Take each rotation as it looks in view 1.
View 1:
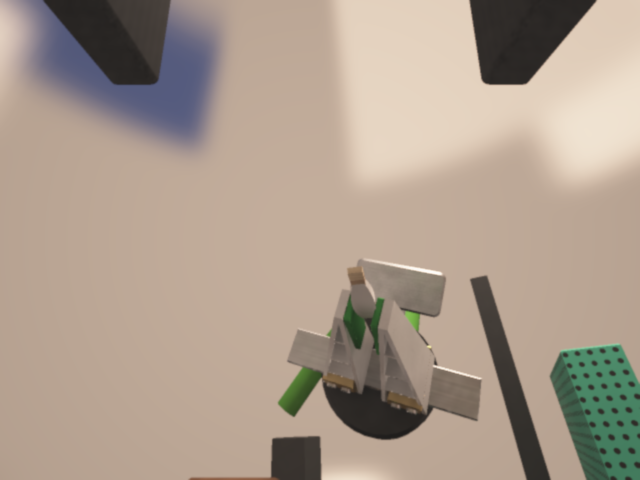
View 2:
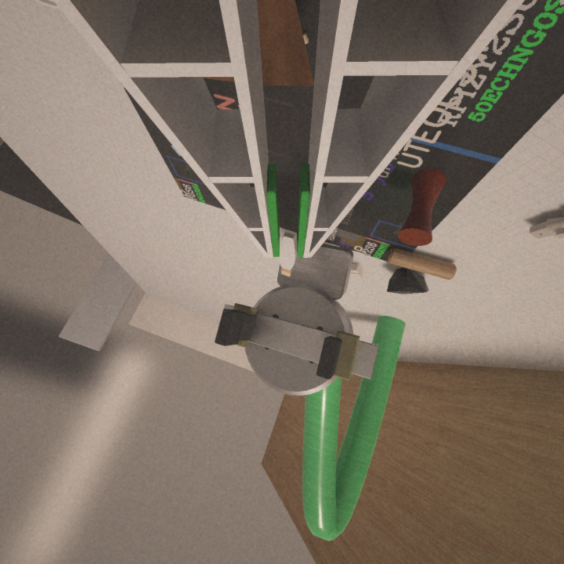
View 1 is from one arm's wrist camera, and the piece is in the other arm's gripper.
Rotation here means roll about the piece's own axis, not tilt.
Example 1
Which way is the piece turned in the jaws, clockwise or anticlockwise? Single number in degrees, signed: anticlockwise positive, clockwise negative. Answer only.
+19.5
